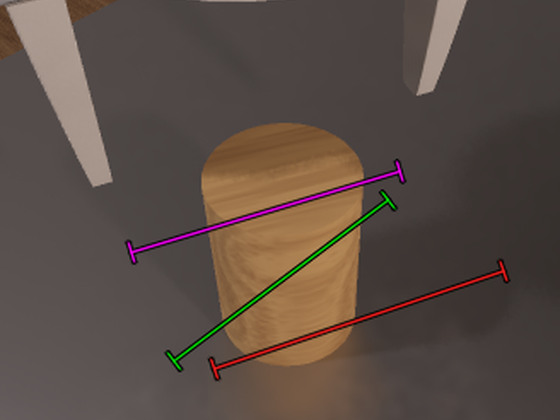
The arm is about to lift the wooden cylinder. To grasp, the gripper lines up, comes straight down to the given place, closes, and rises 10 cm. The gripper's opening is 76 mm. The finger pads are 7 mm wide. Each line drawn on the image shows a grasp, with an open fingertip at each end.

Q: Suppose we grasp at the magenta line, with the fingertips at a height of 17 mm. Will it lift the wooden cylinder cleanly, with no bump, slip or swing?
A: No.
